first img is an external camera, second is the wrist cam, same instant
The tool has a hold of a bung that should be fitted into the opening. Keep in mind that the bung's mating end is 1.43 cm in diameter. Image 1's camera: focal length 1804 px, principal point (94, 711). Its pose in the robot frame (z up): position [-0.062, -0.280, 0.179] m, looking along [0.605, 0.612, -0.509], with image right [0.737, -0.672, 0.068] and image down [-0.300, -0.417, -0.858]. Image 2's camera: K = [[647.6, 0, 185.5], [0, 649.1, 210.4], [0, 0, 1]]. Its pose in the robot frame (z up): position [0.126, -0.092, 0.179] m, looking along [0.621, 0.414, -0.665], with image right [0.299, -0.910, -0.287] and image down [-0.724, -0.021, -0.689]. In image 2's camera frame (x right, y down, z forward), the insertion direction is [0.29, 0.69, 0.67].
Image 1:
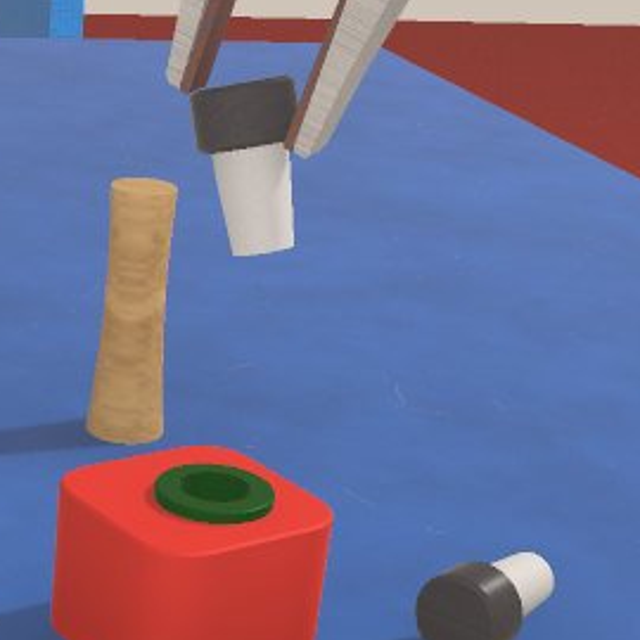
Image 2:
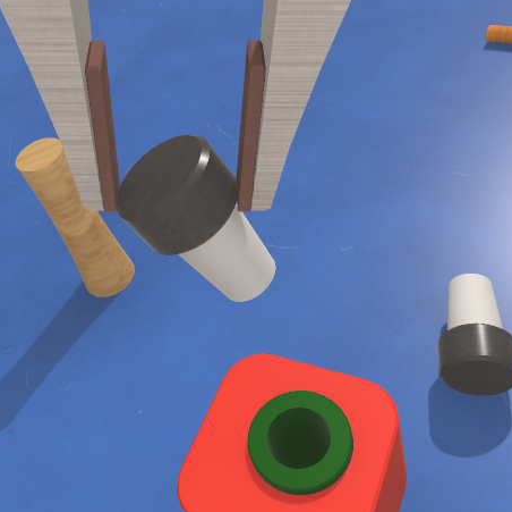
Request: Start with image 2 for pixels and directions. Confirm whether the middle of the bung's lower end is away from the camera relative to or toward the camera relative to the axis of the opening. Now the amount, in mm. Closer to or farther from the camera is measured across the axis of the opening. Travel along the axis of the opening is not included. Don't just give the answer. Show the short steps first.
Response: Image 2: leading end at (249, 277), opening at (298, 437)
Image 1: leading end at (263, 250), opening at (214, 486)
Let g be the gap along the axis, d the offset away from image 2's camera, and s the offset to the right in image 2
s ≈ 1.9 mm
In image 2 it looks 31.0 mm out along the axis: 0.46 g + 0.89 d - 0.01 s = 31.0
In image 1 it looks 46.0 mm out along the axis: 0.92 g + 0.39 d - 0.08 s = 46.0
Solving: g = 45.3 mm, d = 11.4 mm
Answer: Away, 11.4 mm

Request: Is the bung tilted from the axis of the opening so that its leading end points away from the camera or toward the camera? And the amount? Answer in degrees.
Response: Toward, 7°

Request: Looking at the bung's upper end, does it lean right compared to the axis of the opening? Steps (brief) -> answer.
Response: Leading end at (249, 277)
30 mm back along its center line: (161, 176)
If it were straight, that would be at (210, 166)
The difference has a component of 49.6 px left
At about 5.82 px/mm, that's 49.6 / 5.82 = 8.5 mm
Its upper end leans asin(8.5 / 30) = 16° that way, so its leading end points right
Answer: No
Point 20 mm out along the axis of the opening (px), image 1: (225, 392)
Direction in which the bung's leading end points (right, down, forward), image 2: [0.56, 0.64, 0.53]
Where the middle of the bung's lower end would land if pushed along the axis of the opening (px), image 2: (290, 391)
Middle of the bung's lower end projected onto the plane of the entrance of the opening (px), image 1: (237, 467)

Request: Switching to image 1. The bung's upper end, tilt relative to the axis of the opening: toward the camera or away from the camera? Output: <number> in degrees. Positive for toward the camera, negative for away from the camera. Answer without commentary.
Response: -11

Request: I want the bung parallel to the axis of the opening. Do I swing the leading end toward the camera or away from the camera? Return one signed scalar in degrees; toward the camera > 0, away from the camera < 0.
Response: -11
